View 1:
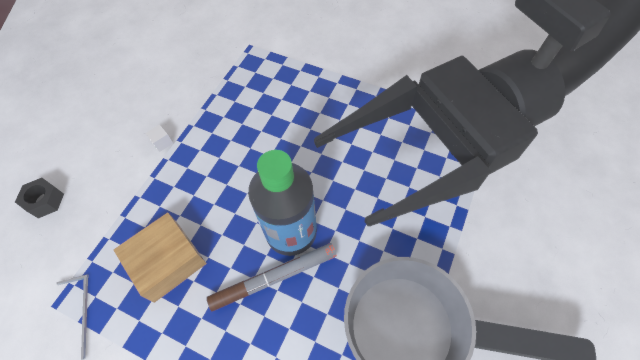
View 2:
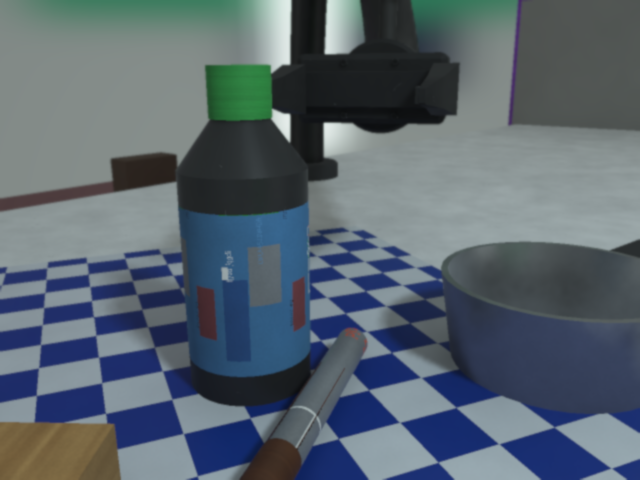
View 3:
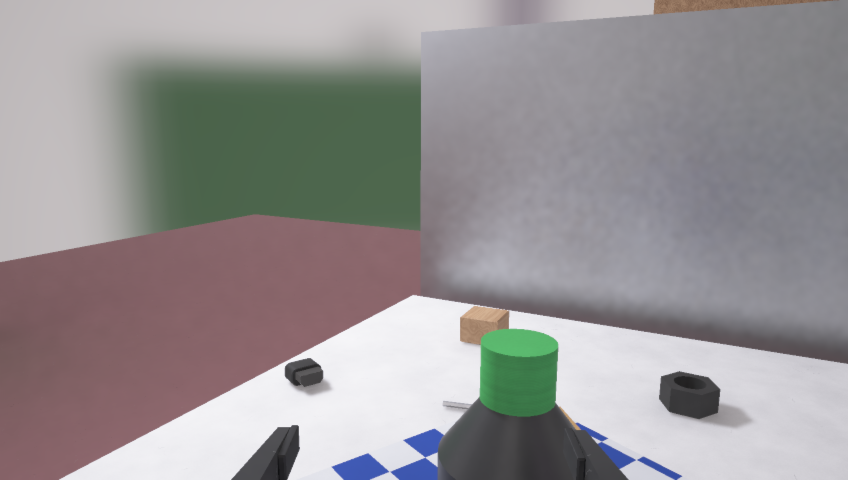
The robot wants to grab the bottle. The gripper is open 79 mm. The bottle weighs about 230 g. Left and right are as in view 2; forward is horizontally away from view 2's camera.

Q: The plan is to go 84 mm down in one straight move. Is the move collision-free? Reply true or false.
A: true
